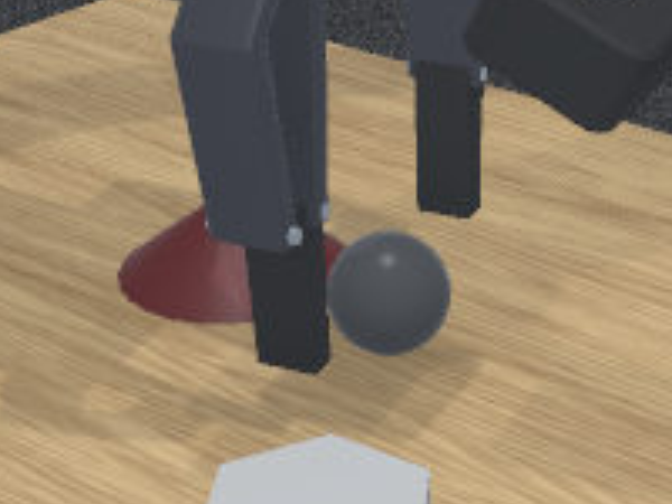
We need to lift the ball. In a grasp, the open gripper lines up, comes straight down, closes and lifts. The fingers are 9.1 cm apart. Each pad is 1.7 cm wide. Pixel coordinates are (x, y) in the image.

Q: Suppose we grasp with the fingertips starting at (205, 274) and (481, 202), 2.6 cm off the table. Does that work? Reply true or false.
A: false
